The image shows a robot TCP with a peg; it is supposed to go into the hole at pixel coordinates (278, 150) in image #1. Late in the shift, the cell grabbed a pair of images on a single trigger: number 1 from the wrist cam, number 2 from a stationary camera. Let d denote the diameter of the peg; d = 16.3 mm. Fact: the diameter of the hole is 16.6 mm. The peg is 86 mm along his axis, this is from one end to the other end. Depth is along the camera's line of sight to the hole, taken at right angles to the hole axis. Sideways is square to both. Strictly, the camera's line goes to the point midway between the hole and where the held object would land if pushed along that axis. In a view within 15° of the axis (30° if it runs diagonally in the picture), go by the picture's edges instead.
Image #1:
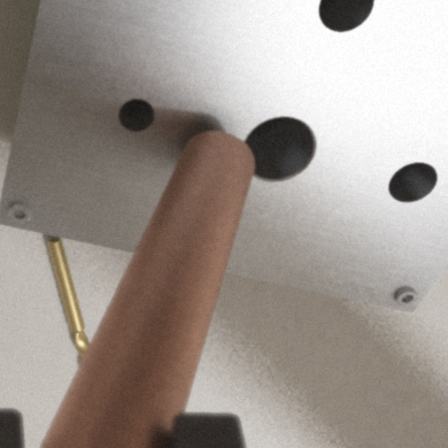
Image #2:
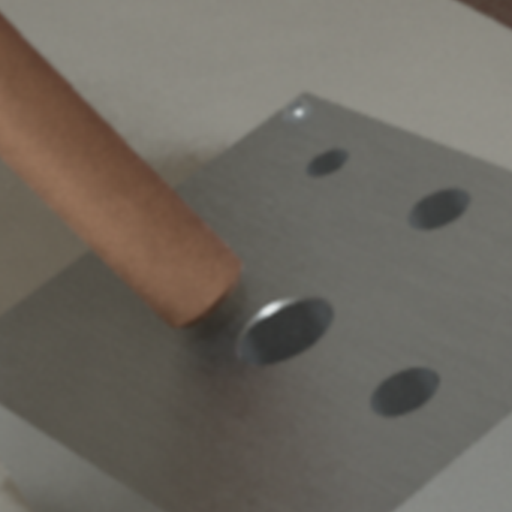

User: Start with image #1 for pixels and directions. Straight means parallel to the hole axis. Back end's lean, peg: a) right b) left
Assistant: b

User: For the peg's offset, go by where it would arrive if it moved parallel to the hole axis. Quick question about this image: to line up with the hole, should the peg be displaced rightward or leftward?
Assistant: It should be displaced rightward.

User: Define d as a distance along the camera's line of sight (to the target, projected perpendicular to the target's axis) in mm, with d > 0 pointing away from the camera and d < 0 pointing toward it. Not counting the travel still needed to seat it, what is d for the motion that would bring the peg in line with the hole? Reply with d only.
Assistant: 7

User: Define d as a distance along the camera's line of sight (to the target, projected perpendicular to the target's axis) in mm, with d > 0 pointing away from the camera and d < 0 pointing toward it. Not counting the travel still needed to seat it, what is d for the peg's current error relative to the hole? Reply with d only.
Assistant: -7

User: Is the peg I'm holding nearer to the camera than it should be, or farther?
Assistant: It's nearer than it should be.
